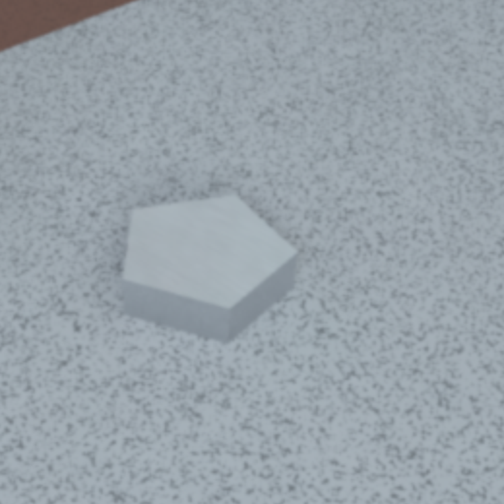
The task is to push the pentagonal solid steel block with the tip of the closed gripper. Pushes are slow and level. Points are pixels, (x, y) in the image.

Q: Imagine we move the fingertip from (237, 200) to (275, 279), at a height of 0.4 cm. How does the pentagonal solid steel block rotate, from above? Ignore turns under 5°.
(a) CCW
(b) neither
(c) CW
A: c
